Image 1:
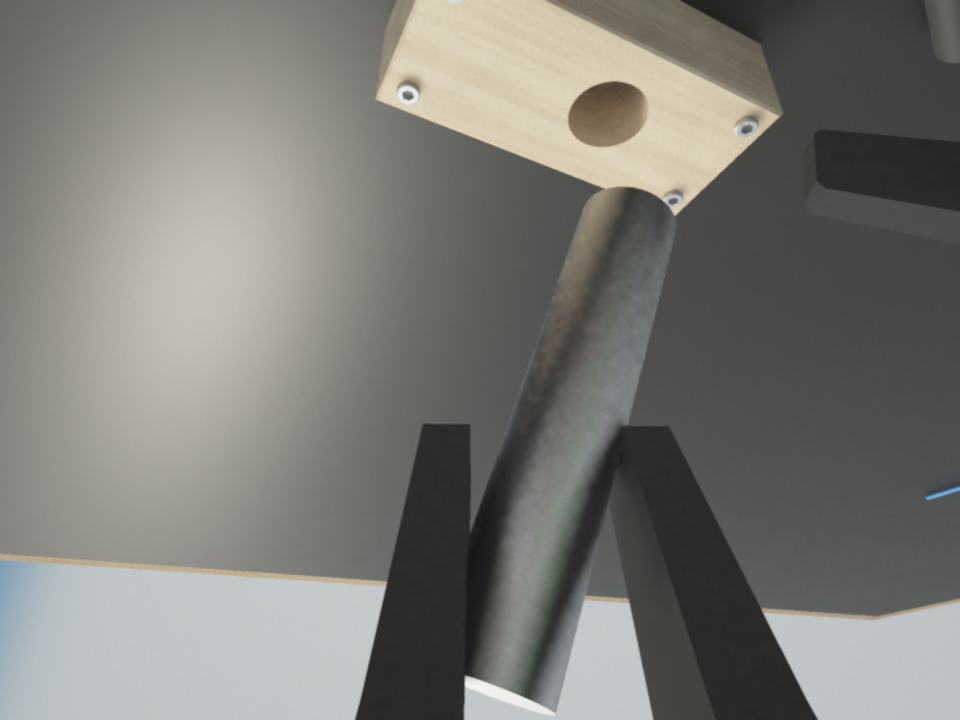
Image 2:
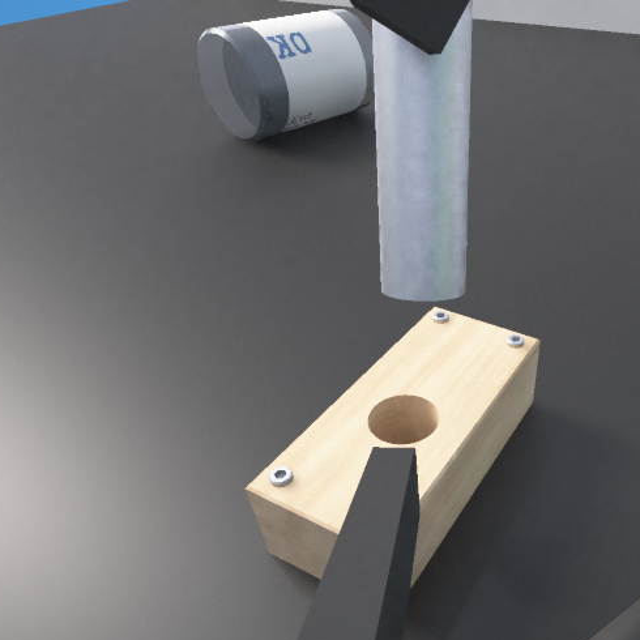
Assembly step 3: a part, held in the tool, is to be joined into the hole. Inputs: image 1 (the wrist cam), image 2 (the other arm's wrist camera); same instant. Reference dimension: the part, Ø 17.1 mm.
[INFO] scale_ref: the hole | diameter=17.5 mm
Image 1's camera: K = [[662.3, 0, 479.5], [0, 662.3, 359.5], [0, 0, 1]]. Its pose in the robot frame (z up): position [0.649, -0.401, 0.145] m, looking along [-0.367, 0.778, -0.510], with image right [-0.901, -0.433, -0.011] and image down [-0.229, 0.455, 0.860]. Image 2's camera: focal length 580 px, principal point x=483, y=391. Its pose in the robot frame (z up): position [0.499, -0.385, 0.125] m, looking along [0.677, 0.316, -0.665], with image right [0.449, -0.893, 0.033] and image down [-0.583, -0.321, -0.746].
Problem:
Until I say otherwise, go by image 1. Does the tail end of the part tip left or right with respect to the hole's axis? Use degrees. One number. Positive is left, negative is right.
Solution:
+17
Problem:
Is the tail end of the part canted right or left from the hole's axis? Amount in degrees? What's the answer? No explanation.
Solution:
Left, 17°
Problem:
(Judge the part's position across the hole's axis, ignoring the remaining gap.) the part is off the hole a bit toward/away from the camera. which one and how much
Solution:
toward, 6.0 mm
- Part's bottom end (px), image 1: x=628, y=222
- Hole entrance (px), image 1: x=608, y=115
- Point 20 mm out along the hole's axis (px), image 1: x=616, y=182
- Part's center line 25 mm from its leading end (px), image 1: x=595, y=331
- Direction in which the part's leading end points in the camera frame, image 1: [0.32, -0.81, 0.48]
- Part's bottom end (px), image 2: x=423, y=290
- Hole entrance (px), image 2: x=403, y=418
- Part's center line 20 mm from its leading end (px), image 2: x=423, y=186
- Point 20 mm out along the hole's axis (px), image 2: x=398, y=354
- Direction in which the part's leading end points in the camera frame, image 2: [-0.04, 0.92, 0.40]
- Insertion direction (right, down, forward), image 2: [-0.03, 0.75, 0.66]
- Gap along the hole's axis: 36.4 mm
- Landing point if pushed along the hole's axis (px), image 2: x=428, y=418
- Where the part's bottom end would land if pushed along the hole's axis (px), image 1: x=610, y=91
